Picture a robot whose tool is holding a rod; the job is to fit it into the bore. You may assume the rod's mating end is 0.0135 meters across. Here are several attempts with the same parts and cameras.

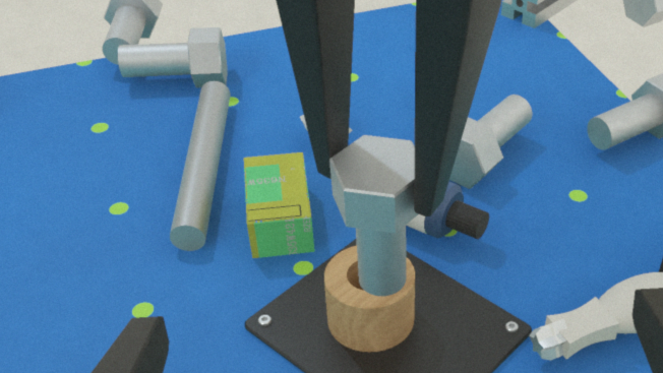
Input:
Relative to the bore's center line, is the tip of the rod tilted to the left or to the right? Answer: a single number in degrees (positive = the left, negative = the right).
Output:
-1

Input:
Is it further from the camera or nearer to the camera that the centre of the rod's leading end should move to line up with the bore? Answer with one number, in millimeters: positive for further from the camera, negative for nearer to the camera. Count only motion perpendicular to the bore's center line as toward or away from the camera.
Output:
12.6

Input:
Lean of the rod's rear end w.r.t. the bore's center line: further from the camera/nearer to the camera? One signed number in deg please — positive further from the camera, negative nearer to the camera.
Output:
-3
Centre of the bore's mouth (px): [369, 274]

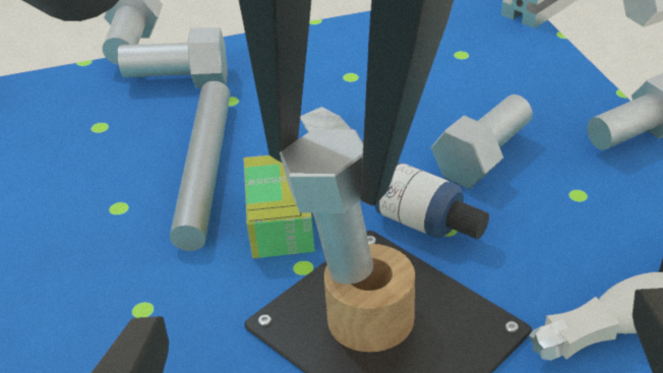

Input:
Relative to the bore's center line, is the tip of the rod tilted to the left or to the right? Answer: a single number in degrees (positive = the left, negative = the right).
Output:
-8

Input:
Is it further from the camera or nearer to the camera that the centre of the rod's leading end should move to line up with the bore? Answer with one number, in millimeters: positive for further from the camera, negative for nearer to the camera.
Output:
0.1

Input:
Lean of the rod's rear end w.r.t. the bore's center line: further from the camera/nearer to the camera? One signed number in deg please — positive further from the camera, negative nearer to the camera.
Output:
4
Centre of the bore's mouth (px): [369, 274]

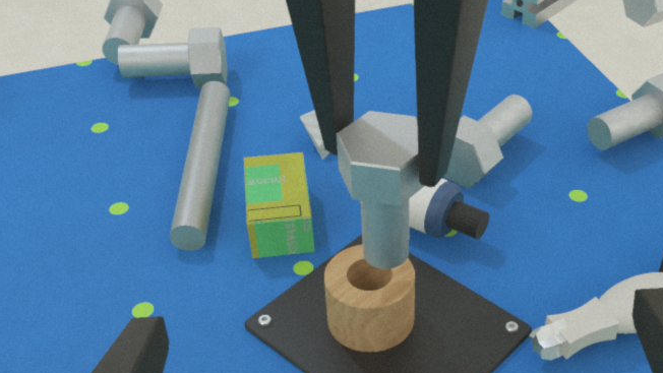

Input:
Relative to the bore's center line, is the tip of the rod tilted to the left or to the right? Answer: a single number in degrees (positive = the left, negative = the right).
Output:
0

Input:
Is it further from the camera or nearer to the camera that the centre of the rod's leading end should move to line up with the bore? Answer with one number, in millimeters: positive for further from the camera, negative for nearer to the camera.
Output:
2.3

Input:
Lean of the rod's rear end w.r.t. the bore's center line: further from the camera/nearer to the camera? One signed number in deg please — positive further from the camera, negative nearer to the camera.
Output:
-3
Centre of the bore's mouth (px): [369, 274]

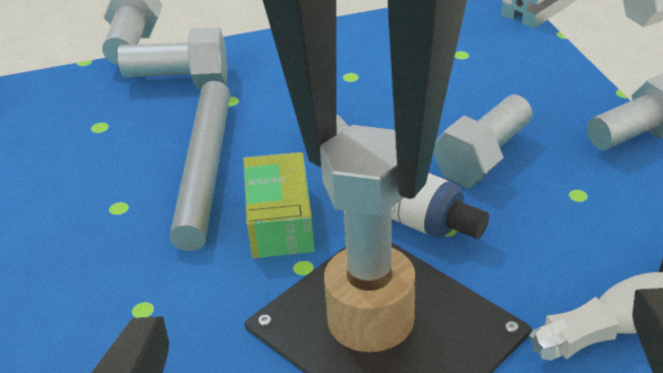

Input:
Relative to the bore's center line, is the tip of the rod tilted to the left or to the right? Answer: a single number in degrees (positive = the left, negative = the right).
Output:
0

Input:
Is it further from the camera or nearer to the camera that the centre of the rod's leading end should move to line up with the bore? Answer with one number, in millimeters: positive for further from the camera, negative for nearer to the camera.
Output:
0.0

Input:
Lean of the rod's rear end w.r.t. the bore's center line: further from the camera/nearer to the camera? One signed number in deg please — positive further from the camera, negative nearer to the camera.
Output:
0
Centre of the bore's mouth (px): [369, 274]

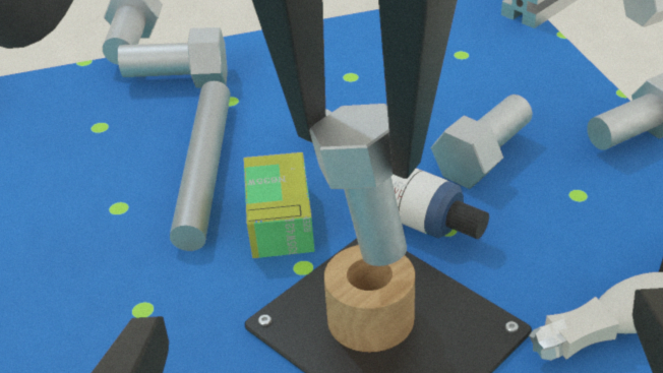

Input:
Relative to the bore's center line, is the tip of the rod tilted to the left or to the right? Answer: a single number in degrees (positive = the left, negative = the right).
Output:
-10

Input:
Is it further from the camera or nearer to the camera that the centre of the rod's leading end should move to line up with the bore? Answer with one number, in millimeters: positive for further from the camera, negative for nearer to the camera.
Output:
2.5

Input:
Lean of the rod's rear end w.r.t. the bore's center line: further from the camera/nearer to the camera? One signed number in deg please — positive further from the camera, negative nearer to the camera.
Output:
6
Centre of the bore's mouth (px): [369, 274]

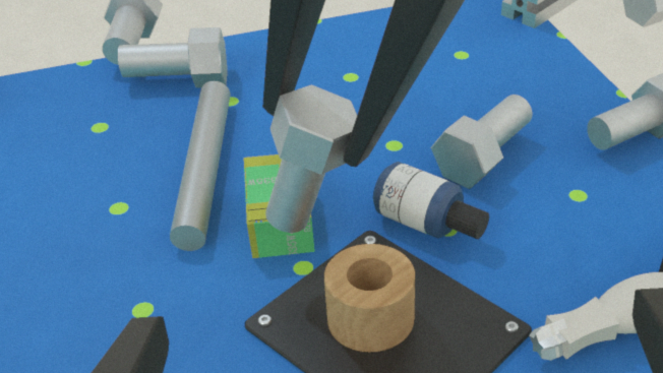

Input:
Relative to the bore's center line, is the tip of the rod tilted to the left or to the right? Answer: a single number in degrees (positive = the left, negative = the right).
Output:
18

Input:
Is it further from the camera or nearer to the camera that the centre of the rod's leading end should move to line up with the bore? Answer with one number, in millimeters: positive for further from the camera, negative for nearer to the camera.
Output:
-22.7

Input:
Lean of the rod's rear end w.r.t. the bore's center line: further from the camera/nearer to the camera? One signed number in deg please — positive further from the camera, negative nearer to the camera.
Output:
-3
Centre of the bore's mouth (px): [369, 274]

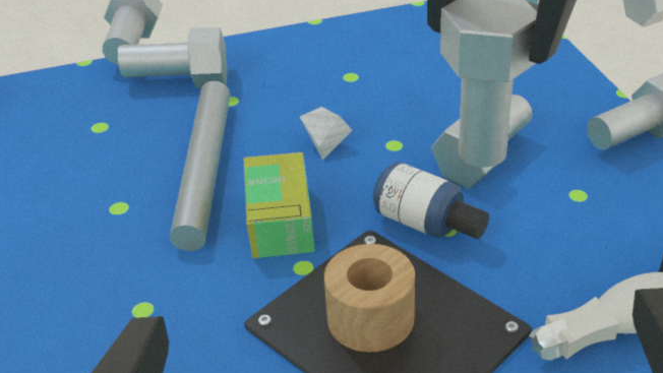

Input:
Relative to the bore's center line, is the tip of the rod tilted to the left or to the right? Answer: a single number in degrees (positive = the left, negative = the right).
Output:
-1

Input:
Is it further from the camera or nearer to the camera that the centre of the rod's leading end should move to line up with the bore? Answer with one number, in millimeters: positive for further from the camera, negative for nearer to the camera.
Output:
-10.3

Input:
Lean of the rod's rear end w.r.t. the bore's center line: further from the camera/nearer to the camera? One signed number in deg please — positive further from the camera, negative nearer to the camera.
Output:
1
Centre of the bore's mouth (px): [369, 274]

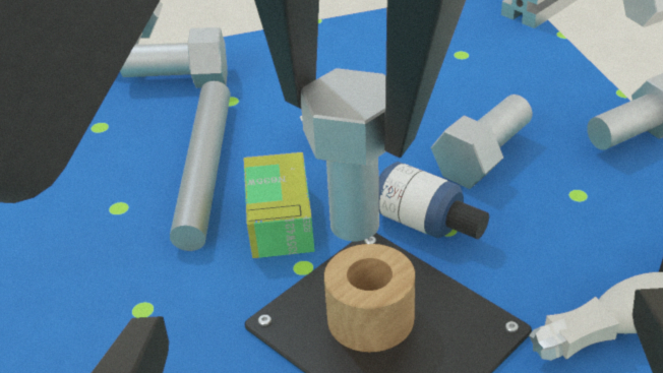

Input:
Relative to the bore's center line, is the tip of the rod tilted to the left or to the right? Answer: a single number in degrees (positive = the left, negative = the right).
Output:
0

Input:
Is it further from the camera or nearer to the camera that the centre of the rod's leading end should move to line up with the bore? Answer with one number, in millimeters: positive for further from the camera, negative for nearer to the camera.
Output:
6.1

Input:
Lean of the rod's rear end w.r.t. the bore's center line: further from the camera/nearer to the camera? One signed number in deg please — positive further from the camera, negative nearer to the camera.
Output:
0
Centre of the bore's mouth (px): [369, 274]
